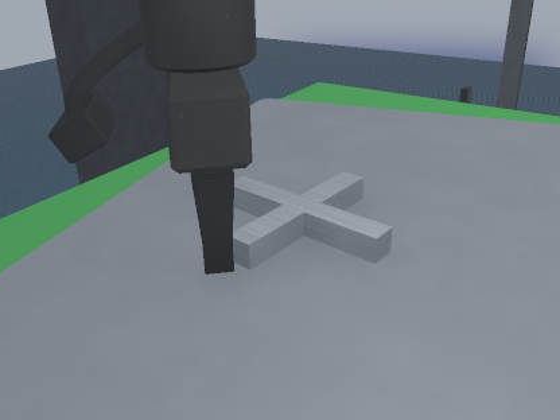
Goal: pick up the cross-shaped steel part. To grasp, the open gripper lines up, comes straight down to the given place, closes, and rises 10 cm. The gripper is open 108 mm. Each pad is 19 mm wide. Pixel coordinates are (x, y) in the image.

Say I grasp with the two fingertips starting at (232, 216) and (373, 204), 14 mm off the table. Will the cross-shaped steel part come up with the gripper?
Yes
